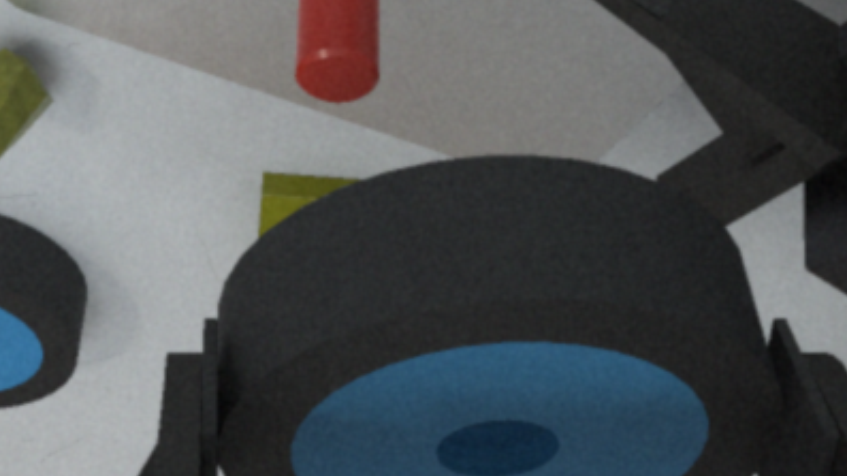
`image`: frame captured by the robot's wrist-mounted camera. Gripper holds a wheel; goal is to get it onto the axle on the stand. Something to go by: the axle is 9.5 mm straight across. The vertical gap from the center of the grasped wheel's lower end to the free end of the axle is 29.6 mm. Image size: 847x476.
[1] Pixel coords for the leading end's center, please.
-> (477, 306)

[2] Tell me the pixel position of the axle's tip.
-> (337, 80)

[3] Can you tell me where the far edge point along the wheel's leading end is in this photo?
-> (471, 430)

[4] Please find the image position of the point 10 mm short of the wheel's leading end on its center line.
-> (491, 403)

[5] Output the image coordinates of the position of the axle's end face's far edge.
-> (338, 103)

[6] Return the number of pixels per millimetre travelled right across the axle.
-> 8.9

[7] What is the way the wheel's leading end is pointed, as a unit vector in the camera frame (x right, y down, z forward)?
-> [-0.01, -0.70, 0.72]

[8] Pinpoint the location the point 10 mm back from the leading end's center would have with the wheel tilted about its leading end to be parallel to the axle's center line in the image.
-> (482, 403)

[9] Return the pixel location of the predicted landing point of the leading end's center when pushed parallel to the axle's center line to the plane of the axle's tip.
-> (465, 68)

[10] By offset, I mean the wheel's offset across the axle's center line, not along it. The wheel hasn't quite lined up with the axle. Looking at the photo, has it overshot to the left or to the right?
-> It has overshot to the right.

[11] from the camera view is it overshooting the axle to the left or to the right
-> to the right

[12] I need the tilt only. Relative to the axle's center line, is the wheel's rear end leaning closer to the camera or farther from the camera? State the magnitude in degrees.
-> 0 degrees

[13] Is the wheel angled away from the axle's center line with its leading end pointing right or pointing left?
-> Left

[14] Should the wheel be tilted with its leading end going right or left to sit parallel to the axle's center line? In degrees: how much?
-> Right, 4 degrees

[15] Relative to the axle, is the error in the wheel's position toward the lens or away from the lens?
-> Toward the lens

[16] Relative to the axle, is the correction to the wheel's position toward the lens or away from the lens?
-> Away from the lens
